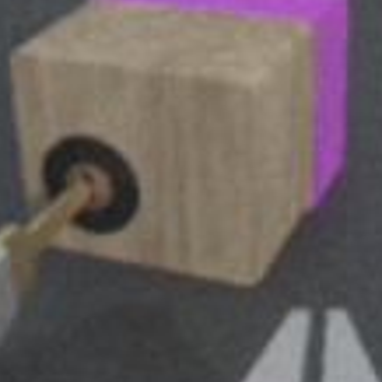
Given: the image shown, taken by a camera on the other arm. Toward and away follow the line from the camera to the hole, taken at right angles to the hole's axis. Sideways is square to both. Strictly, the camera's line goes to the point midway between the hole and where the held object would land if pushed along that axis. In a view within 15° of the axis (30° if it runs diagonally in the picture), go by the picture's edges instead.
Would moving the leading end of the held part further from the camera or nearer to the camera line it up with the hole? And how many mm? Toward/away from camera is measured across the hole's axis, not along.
0.0 mm
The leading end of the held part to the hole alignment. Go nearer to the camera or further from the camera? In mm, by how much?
0.0 mm
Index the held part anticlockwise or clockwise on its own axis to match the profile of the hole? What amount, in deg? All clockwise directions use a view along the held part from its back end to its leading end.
Hard to tell from this view: probably between 5° clockwise and 32° anticlockwise. I'd look again from closer, or from another side.
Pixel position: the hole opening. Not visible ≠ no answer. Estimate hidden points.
(88, 186)
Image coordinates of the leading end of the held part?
(87, 188)
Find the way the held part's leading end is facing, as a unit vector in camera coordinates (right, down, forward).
[0.27, -0.48, 0.84]
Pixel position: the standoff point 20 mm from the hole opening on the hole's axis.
(54, 221)
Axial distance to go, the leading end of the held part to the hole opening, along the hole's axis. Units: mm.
1.0 mm
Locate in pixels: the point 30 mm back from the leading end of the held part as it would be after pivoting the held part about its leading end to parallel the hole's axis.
(33, 241)
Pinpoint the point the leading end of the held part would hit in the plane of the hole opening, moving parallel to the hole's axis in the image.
(88, 186)
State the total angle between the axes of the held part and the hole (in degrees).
0°
